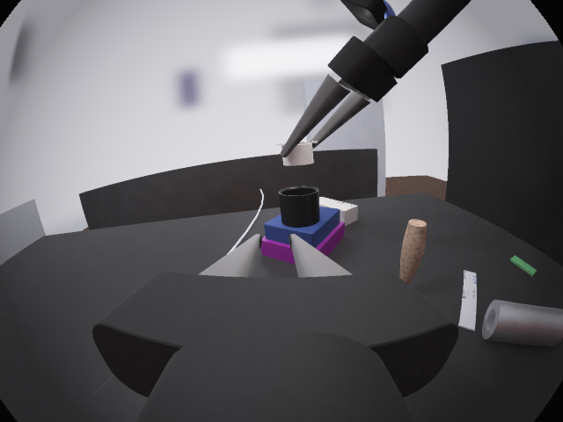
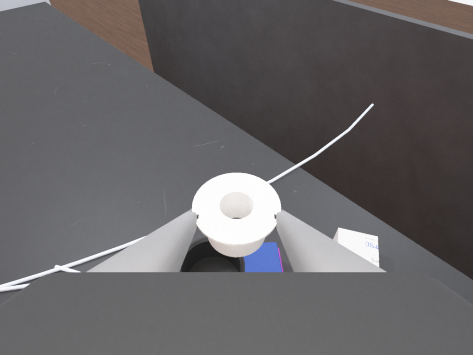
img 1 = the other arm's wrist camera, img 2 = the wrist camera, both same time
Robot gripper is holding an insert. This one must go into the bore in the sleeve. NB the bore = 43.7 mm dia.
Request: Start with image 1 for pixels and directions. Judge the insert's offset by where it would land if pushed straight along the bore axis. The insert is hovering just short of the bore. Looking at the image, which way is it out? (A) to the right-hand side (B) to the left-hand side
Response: A
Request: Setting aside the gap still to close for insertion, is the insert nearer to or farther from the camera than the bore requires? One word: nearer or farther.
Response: farther
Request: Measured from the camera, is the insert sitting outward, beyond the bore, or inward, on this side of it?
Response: Outward
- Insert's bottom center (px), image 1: [298, 163]
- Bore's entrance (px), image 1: [298, 190]
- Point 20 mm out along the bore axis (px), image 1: [297, 174]
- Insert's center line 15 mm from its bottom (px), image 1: [297, 152]
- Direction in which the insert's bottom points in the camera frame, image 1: [0.10, 0.94, 0.33]
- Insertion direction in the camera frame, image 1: [0.10, 0.94, 0.33]
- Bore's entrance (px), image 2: [210, 265]
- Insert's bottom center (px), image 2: [236, 230]
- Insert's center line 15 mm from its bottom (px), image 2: [236, 217]
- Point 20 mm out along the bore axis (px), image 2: [208, 252]
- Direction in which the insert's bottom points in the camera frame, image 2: [0.00, 0.68, 0.74]
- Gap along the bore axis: 31.4 mm
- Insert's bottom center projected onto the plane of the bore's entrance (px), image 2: [236, 252]
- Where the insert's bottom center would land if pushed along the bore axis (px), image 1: [300, 186]
